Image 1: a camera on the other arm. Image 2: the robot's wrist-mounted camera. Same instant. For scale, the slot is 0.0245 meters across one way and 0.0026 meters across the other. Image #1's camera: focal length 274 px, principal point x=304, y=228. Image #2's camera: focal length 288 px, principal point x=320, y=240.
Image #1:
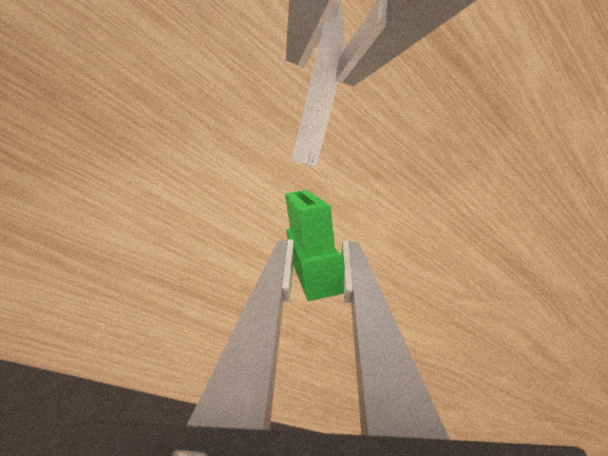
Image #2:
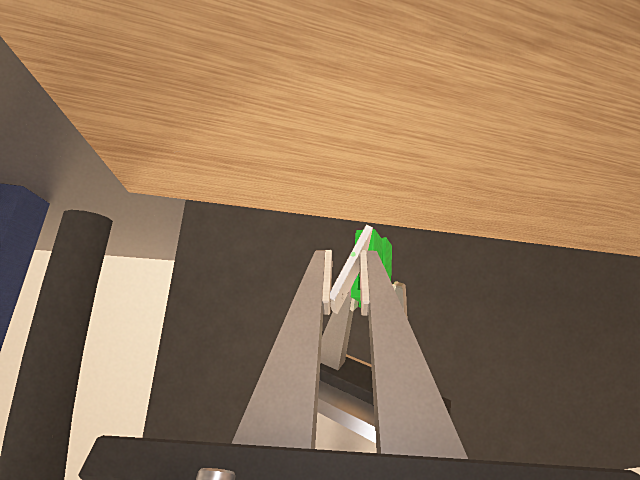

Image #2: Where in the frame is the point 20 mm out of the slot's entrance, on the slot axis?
x=344, y=245
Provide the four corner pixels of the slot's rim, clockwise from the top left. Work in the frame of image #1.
x=293, y=192, x=300, y=191, x=317, y=203, x=307, y=205
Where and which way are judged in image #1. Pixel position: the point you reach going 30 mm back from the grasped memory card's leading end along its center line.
x=337, y=38
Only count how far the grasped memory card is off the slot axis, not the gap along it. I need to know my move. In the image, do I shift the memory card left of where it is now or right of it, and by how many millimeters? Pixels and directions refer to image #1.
Left of it, 1.7 mm
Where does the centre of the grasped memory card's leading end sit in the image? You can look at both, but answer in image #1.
x=305, y=164
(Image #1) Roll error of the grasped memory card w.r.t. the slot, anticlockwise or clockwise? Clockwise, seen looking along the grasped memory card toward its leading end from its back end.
clockwise
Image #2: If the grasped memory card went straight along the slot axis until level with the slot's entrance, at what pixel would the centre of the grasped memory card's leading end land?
x=359, y=291
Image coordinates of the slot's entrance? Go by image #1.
x=303, y=197
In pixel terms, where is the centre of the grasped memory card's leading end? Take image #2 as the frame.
x=349, y=284
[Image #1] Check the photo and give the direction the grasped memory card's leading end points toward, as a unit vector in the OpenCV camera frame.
[-0.25, 0.94, 0.22]
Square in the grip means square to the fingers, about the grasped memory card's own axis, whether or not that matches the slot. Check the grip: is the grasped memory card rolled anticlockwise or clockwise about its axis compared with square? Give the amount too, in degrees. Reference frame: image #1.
clockwise, 27°
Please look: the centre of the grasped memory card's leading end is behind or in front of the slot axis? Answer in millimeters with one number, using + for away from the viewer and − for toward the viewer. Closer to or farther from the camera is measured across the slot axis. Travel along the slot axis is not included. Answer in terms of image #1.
-12.7
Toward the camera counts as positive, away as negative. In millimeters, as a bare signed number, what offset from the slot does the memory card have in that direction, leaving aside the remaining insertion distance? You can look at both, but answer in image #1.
12.7
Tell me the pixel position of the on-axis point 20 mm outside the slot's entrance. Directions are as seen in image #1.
x=295, y=131
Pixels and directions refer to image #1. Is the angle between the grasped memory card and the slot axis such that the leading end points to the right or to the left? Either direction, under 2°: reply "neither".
left
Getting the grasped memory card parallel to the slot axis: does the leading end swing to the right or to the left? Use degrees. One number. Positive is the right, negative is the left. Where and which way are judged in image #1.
22
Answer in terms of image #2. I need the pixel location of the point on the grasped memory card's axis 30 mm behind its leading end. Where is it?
x=350, y=262
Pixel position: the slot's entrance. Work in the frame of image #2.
x=362, y=261
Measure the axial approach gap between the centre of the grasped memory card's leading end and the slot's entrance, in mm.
10.9 mm
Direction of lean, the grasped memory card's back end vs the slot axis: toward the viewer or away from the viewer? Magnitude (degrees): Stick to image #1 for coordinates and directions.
away, 3°
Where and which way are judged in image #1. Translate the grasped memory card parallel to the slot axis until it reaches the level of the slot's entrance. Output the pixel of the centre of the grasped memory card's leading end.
x=310, y=205
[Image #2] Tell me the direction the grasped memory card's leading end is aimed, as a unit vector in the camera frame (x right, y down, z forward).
[0.08, 0.35, 0.93]
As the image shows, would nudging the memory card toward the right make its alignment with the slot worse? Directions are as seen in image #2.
No
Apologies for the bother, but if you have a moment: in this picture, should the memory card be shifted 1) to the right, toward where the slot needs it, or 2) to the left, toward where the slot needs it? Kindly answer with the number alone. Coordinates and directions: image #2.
1
